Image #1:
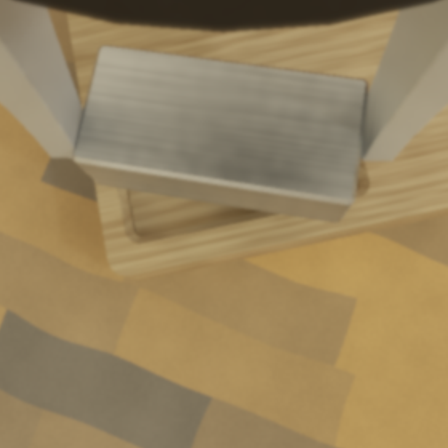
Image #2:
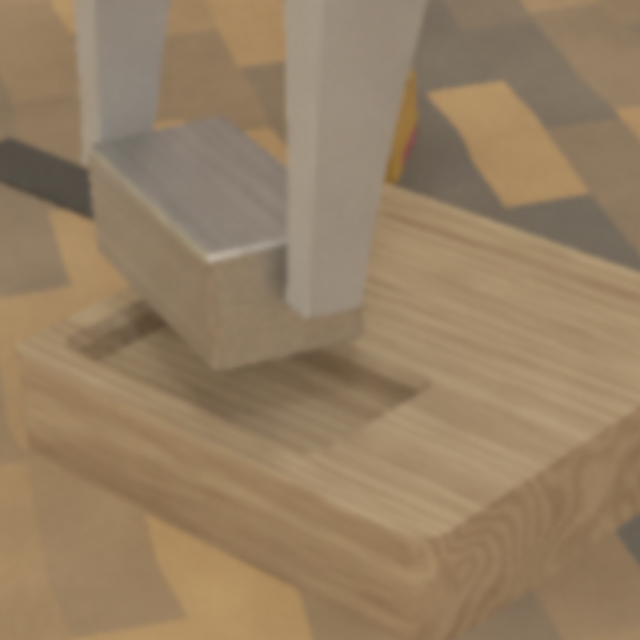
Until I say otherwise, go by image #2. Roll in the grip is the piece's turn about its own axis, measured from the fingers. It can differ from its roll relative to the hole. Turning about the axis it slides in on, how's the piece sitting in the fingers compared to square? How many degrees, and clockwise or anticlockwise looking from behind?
9 degrees clockwise

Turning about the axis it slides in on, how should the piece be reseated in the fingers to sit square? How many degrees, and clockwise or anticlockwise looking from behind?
9 degrees anticlockwise

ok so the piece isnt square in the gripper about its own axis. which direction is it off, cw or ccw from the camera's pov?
cw

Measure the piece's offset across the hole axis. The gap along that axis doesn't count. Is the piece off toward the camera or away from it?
away

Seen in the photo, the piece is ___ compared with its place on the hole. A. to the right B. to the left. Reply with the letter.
B

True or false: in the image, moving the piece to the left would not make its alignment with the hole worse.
False

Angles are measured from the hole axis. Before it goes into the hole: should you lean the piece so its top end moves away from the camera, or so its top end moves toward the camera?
toward

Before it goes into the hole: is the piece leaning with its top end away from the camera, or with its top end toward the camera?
away

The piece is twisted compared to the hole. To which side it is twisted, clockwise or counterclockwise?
Clockwise

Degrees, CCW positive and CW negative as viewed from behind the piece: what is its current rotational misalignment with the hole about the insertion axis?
-22°
